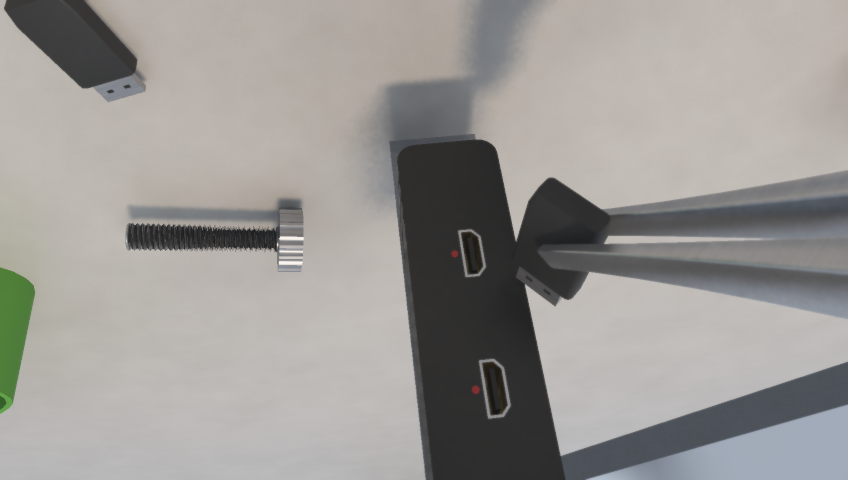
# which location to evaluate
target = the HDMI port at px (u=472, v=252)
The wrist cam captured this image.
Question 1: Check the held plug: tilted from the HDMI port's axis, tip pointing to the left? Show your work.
Tip at (539, 287)
30 mm back along its center line: (562, 231)
If it were straight, that would be at (558, 234)
The difference has a component of 3.3 px to the right
At about 4.11 px/mm, that's 3.3 / 4.11 = 0.8 mm
Its tail end leans asin(0.8 / 30) = 2° that way, so its tip points to the left
Answer: Yes
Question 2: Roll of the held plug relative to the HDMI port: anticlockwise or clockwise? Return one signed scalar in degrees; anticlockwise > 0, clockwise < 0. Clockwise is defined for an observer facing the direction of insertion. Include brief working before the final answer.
Across its tip, its midline runs from (520, 272) to (559, 301)
Matched to the HDMI port, that would run from (535, 265) to (544, 309)
So it's rolled about 42° anticlockwise
Answer: 42
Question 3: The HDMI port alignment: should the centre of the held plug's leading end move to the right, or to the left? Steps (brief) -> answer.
Tip at (539, 287), HDMI port at (472, 252)
Gap along the axis ≈ 1.4 mm
Pushed straight in, it lands at (539, 289)
Its miss has a component of 73.2 px to the right
Scale that way ≈ 3.44 px/mm
Offset = 73.2 / 3.44 = 21.3 mm
Answer: Left
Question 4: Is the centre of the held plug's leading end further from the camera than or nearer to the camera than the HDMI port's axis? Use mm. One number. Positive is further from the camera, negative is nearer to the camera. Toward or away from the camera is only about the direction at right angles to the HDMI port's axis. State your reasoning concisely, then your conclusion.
Tip at (539, 287), HDMI port at (472, 252)
Gap along the axis ≈ 1.4 mm
Pushed straight in, it lands at (539, 289)
Its miss has a component of 20.4 px nearer to the camera
Scale that way ≈ 3.01 px/mm
Offset = 20.4 / 3.01 = 6.8 mm
Answer: -6.8
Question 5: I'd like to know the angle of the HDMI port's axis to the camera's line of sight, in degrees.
29
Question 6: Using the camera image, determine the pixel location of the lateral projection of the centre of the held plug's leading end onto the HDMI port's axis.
(472, 250)
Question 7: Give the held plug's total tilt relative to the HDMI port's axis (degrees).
2
